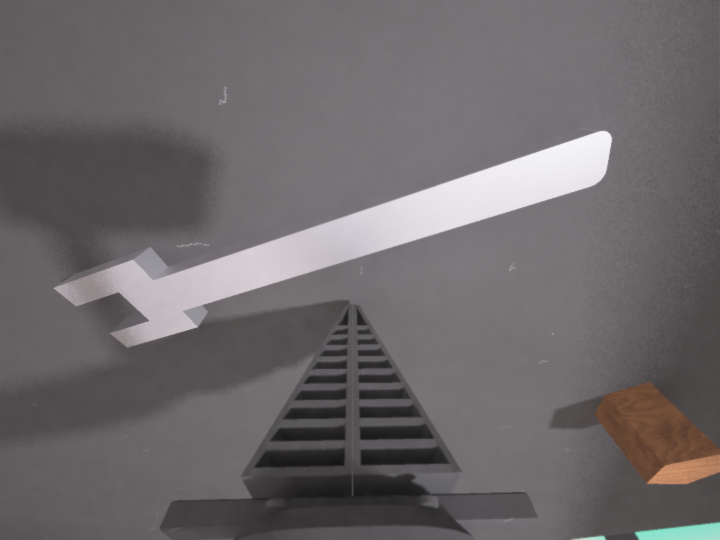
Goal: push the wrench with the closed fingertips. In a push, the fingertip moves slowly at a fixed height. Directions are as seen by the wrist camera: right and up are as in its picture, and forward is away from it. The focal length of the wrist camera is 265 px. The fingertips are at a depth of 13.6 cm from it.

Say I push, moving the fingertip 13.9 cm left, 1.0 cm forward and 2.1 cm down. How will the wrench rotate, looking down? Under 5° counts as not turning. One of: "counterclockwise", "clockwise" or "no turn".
no turn

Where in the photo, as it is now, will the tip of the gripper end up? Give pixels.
[101, 349]
